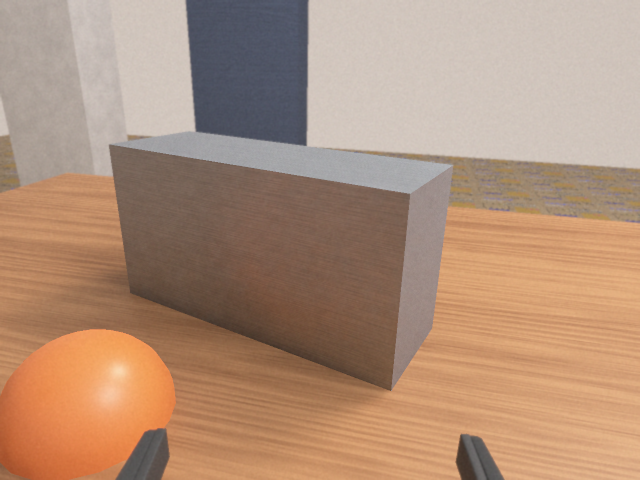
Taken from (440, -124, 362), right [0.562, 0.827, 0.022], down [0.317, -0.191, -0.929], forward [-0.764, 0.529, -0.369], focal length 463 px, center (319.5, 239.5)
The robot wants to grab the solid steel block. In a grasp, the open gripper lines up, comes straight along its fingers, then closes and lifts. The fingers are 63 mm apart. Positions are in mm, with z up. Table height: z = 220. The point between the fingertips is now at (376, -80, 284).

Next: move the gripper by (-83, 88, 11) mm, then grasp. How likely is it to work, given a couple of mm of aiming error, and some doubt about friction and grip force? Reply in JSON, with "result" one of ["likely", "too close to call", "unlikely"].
{"result": "unlikely"}
